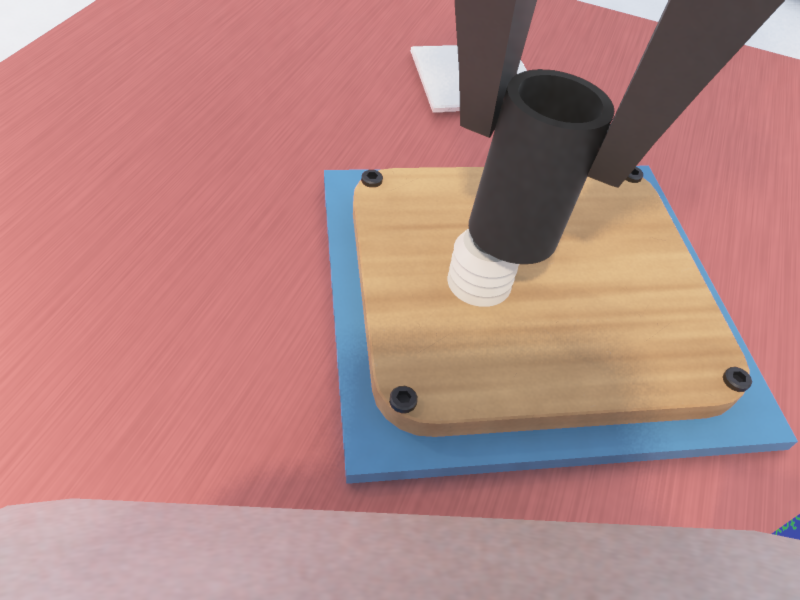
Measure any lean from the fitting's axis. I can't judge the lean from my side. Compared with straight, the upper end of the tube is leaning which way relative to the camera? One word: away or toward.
away
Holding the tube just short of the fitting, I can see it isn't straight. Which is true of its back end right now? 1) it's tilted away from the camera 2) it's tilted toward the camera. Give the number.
1
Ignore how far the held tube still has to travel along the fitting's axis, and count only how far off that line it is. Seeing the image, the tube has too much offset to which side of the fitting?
The right
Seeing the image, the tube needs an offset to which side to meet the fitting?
The left
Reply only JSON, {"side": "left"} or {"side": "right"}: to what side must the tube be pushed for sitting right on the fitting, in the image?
{"side": "left"}
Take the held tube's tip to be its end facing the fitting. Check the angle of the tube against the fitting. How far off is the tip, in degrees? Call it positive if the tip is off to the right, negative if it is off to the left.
-2°
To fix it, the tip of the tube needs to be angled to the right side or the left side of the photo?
It needs to be angled to the right side.
